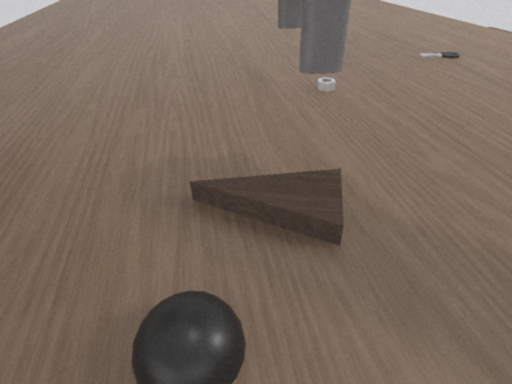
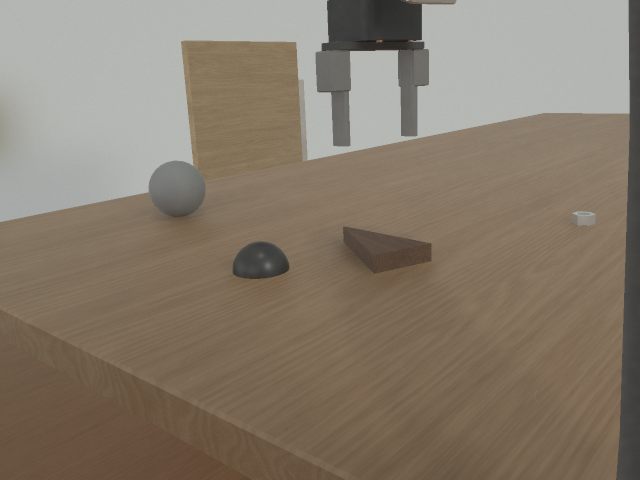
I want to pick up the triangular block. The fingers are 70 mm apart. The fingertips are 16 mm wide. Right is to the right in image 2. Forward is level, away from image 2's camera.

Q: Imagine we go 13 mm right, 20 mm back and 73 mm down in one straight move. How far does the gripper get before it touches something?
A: All the way
